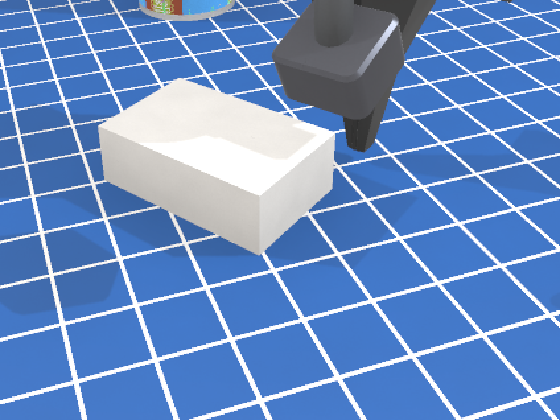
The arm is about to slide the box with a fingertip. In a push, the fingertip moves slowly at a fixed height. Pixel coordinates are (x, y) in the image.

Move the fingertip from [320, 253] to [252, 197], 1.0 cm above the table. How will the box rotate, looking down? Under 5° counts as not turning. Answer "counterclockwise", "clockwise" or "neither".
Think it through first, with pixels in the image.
In the image, it goes mostly left.
The center of mass is at [215, 157]. Projected to the push's height, it's at [215, 167].
The push's line passes through the center of mass.
Pushing left, through the center of mass, slides it with almost no turn.
Answer: neither
